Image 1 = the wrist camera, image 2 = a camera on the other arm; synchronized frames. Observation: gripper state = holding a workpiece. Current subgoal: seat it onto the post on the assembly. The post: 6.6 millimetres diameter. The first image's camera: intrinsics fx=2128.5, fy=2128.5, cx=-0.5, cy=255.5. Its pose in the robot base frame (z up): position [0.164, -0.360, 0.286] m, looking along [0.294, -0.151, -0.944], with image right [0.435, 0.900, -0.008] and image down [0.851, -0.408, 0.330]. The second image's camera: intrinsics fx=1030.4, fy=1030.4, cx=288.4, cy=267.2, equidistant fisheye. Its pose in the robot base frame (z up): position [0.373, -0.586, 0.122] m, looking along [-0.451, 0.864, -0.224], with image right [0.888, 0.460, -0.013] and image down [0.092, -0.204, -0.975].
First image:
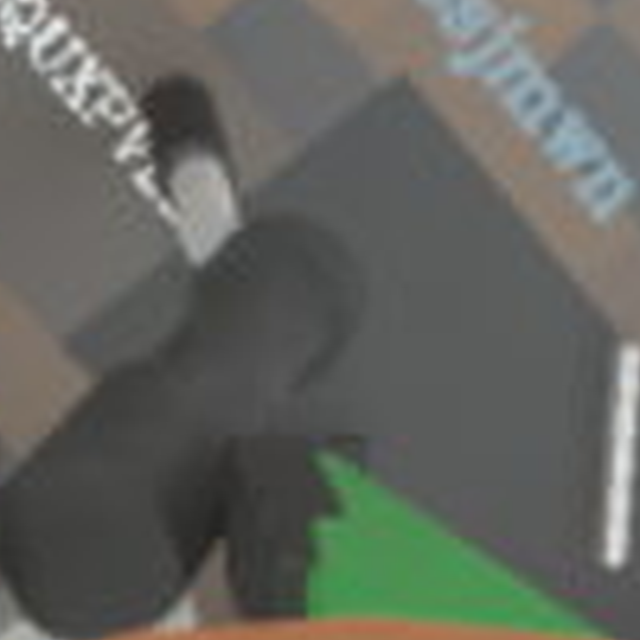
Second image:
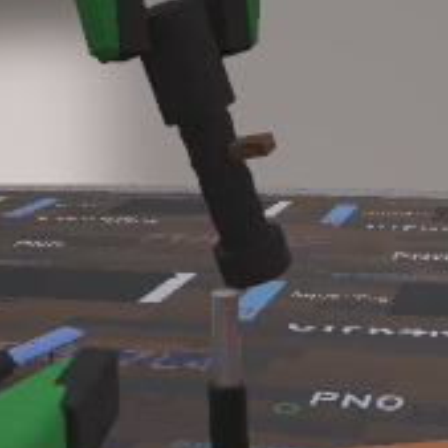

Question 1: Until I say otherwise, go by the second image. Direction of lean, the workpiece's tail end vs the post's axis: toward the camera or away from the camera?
toward

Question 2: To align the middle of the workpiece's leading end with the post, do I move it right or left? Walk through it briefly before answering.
Leading end at (258,270), post at (224,293)
Gap along the axis ≈ 5.3 mm
Pushed straight on, it lands at (258,291)
Its miss has a component of 34.1 px right
Scale that way ≈ 4.01 px/mm
Offset = 34.1 / 4.01 = 8.5 mm
So: left
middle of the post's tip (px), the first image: (214,243)
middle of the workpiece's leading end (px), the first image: (287,290)
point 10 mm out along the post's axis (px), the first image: (222,273)
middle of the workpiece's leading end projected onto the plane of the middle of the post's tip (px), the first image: (281,274)

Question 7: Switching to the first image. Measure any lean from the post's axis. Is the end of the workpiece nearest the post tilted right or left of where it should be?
right

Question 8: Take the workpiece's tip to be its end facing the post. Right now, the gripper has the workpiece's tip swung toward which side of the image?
Right

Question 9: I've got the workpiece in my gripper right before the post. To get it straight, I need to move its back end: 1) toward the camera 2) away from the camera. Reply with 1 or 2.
2

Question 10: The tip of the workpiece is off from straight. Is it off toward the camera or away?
away
